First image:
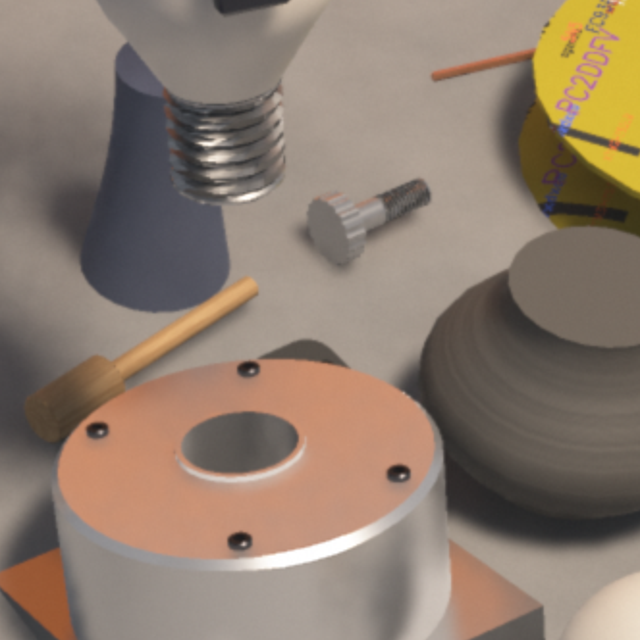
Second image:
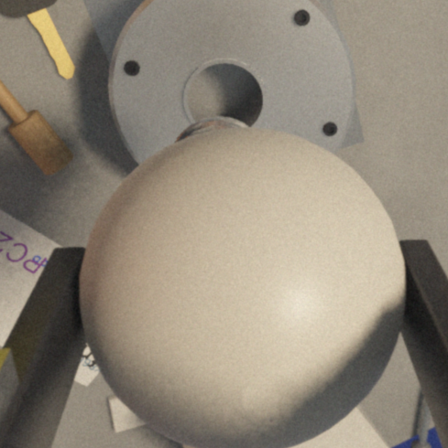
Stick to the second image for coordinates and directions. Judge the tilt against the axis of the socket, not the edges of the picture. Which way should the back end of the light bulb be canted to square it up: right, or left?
It should be canted left.

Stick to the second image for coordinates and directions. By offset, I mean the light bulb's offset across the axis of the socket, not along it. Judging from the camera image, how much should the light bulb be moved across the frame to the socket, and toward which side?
2 mm toward the right

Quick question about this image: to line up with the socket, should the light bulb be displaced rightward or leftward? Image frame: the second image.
It should be displaced rightward.

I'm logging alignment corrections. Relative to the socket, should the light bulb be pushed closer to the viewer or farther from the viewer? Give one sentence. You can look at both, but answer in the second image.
It should be pushed farther from the viewer.
